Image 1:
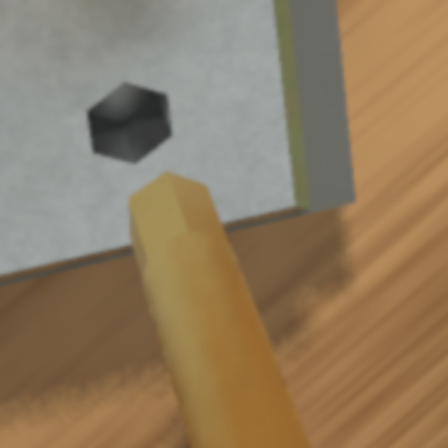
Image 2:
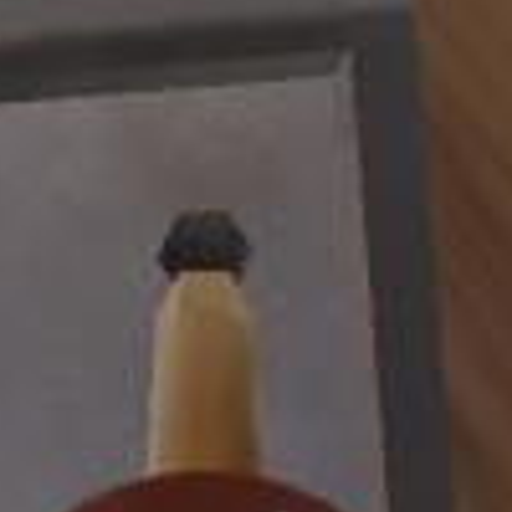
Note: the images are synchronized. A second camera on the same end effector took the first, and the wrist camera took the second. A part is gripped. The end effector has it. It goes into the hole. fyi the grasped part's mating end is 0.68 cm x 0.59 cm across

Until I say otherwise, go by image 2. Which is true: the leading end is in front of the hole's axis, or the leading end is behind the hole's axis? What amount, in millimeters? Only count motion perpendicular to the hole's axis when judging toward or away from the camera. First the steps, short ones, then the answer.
Image 2: leading end at (204, 311), hole at (205, 254)
Image 1: leading end at (167, 208), hole at (130, 123)
Let g be the gap along the axis, d the offset away from image 2's camera, and s the offset to the right in image 2
s ≈ -0.1 mm
In image 2 it looks 3.8 mm out along the axis: 0.29 g + 0.96 d = 3.8
In image 1 it looks 7.1 mm out along the axis: 0.46 g - 0.22 d + 0.86 s = 7.1
Solving: g = 15.3 mm, d = -0.7 mm
Final answer: in front, 0.7 mm

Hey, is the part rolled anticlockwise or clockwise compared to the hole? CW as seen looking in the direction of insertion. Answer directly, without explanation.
clockwise
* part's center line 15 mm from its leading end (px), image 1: (203, 311)
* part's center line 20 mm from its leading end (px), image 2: (204, 416)
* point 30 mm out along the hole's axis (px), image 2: (206, 394)
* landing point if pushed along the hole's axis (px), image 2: (204, 247)
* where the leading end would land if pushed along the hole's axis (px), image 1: (137, 121)

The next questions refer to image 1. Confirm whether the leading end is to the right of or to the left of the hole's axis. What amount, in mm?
right, 0.6 mm
